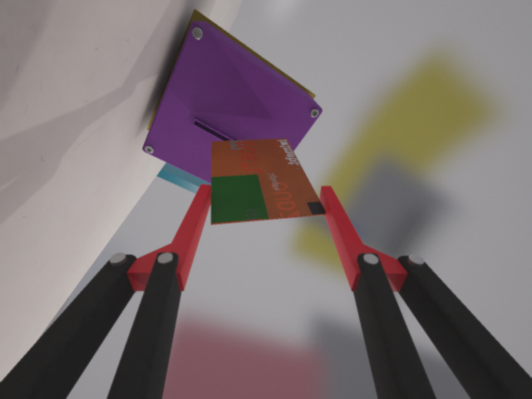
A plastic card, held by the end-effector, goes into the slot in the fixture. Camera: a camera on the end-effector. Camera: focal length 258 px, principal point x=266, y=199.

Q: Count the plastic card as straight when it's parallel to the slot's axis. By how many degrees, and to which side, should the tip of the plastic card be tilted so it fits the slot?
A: 6° to the right
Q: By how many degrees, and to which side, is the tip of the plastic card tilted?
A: 6° to the left
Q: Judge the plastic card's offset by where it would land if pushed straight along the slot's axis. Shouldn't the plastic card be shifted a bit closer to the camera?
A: No
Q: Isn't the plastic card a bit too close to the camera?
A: Yes
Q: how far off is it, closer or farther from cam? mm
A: closer, 6.2 mm
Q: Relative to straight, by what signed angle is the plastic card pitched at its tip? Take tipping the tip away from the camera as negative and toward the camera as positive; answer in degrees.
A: +3°
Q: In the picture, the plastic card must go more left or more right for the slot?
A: More left
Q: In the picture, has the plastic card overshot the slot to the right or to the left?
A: It has overshot to the right.
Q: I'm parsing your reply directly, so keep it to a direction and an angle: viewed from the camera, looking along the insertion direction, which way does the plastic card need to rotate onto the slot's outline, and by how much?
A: clockwise 31°
